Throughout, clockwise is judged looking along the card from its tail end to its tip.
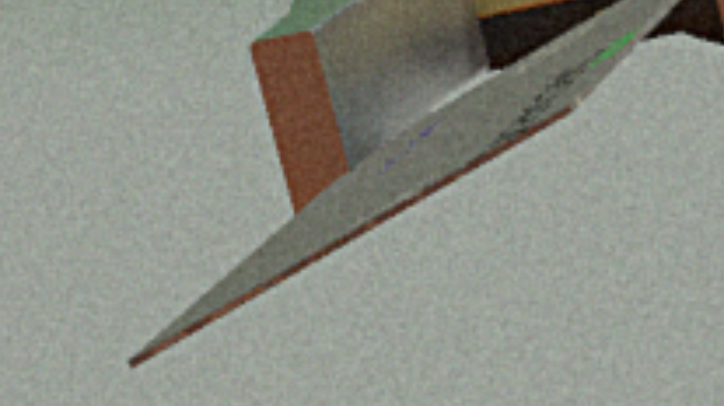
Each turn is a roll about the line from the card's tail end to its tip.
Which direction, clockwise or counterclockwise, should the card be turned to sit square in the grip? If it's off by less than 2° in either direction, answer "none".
Counterclockwise
